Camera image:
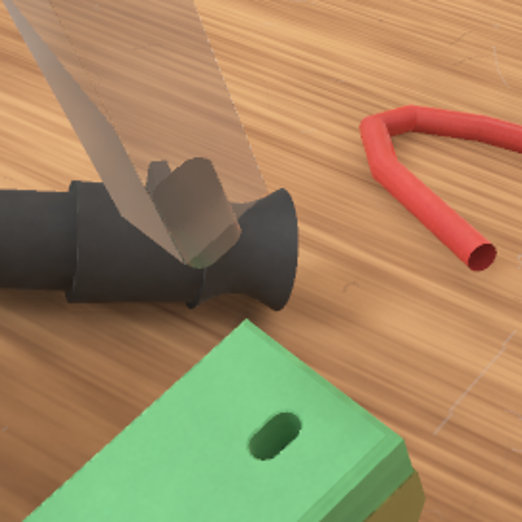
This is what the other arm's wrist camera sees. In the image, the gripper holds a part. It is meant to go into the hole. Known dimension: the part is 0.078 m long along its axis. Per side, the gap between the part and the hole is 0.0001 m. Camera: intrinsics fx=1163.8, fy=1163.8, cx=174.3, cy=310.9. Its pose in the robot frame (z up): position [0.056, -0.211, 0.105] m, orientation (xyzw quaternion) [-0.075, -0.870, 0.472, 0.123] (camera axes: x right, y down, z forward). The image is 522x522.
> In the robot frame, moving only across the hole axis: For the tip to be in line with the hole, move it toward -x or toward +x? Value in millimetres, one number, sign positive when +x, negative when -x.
+1.4
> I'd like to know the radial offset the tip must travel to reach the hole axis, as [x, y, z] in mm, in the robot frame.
[1.4, 6.5, -2.5]
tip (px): [213, 245]
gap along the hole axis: 24.0 mm
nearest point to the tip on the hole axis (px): [213, 304]
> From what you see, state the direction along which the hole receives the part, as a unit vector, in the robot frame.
[-0.49, -0.22, -0.84]
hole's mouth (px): [274, 434]
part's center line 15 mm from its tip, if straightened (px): [165, 136]
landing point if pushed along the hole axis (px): [272, 379]
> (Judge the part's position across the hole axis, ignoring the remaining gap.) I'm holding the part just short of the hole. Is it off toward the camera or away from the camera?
It's off away from the camera.
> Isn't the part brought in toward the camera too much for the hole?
No
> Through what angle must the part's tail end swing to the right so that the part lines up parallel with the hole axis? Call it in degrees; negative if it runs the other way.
+1
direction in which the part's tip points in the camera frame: [0.32, 0.57, 0.76]
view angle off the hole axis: 33°
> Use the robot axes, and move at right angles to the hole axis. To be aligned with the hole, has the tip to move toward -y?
no
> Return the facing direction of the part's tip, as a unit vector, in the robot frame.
[-0.51, -0.22, -0.83]
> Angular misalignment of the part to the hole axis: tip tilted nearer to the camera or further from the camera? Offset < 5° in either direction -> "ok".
ok
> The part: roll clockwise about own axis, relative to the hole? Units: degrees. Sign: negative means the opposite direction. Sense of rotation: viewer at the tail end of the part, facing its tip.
0
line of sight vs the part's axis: 42°
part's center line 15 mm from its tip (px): [162, 138]
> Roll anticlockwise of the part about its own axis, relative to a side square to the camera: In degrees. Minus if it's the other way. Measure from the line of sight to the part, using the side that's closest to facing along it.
+22
